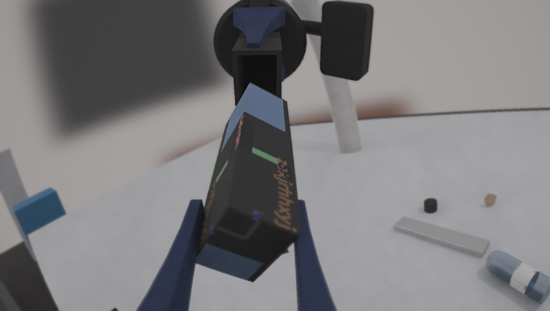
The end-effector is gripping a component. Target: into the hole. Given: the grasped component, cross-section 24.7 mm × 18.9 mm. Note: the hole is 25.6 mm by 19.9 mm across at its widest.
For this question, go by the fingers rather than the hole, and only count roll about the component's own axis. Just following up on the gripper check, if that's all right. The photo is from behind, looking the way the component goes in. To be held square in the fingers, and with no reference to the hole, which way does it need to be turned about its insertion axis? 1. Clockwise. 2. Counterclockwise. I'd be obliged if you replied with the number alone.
2

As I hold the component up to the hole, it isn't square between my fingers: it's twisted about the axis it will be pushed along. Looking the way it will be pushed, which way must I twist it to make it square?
Counterclockwise

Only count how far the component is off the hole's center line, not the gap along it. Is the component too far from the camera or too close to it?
Too far from the camera, by 8.6 mm.

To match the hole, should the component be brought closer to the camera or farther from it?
Closer

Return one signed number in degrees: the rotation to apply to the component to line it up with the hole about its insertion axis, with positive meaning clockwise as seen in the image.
-30

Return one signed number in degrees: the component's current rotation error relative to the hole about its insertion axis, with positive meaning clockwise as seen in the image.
30

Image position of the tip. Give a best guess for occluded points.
[255, 112]

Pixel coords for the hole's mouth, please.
[257, 78]

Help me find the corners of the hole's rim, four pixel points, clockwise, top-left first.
[237, 55], [276, 55], [276, 101], [239, 101]

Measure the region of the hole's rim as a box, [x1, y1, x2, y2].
[237, 55, 276, 101]

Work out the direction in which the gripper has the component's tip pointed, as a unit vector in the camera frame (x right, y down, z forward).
[-0.01, -0.56, 0.83]

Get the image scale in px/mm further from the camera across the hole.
1.8

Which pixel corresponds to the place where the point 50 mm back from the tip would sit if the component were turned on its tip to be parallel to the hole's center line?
[248, 181]

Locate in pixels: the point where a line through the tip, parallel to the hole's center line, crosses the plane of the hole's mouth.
[257, 94]
